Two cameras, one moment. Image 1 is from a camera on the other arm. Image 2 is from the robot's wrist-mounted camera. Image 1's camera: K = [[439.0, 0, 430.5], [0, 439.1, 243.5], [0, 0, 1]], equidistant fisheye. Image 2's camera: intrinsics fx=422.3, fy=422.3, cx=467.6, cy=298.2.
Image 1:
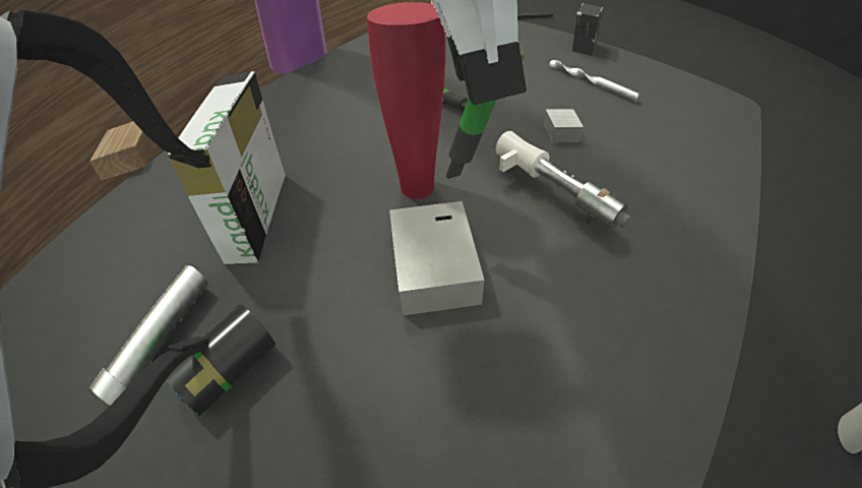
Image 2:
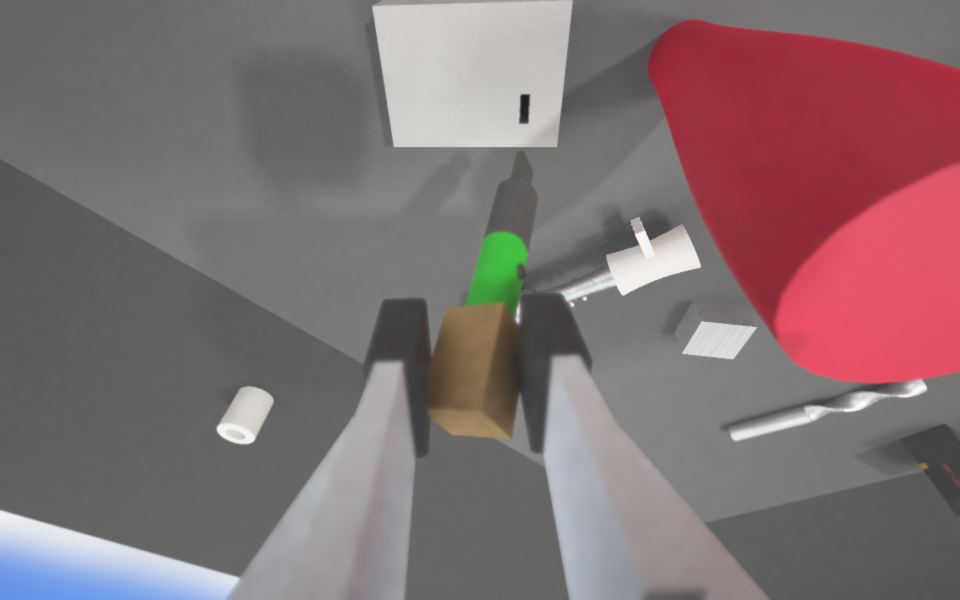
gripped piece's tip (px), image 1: [452, 176]
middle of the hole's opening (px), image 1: [443, 218]
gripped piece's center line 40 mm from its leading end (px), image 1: [478, 110]
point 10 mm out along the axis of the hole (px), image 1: [443, 203]
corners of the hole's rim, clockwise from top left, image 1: [435, 217], [451, 215], [451, 218], [436, 220]
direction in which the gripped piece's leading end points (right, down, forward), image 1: [-0.22, 0.57, 0.79]
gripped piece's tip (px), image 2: [525, 162]
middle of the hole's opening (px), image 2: [524, 109]
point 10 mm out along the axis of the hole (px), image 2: [524, 120]
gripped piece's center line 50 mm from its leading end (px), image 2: [488, 320]
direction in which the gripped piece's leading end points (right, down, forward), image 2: [0.22, -0.81, 0.54]
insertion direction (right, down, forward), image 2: [0.09, -0.67, 0.74]
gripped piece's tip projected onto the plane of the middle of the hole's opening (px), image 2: [524, 125]
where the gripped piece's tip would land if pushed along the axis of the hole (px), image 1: [452, 216]
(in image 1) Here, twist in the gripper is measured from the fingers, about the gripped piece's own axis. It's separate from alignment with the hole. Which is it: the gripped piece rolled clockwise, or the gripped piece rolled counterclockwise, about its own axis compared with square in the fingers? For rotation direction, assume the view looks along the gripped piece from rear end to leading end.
counterclockwise
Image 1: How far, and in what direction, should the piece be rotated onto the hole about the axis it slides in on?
23 degrees clockwise
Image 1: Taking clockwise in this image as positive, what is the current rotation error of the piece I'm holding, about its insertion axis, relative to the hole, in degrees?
-23°
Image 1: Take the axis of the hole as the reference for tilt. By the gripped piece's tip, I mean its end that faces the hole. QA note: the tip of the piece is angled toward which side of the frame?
Left
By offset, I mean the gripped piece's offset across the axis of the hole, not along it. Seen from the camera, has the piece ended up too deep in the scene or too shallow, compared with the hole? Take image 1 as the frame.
Too deep
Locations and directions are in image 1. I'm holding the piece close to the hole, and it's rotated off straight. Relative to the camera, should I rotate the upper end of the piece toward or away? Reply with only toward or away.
away
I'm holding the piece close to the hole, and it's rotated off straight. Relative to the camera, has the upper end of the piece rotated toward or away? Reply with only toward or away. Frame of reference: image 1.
toward
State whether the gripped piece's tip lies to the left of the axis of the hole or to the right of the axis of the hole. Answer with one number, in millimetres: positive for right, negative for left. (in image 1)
5
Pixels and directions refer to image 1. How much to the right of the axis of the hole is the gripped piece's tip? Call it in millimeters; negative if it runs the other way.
5
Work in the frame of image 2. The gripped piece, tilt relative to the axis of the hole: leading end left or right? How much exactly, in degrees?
right, 9°
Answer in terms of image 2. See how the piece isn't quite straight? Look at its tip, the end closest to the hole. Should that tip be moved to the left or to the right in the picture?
Left
